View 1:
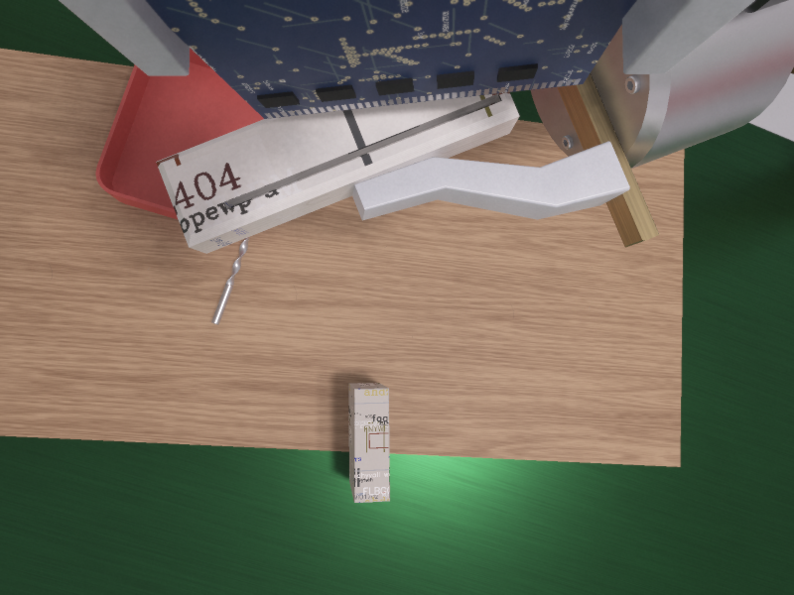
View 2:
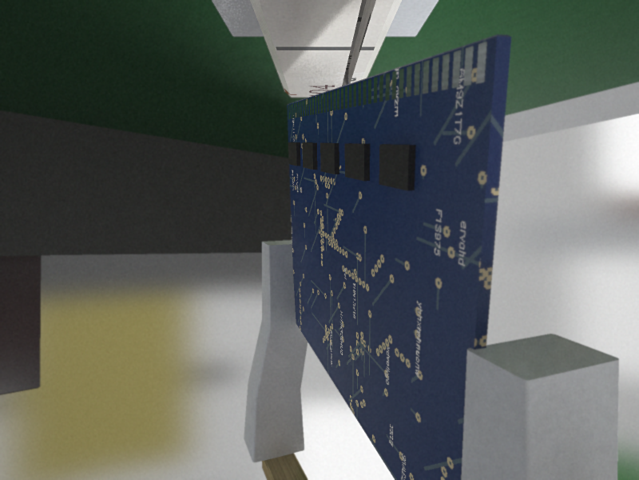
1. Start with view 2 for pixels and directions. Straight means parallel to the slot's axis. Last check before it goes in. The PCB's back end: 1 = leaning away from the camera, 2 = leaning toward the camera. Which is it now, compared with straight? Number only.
1
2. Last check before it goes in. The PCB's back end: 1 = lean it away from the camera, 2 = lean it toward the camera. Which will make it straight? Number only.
2
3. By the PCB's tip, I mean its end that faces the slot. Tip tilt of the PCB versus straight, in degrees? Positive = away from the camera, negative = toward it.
-6°
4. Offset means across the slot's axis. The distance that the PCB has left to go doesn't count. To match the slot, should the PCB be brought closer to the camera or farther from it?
Farther
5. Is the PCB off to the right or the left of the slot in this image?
The left
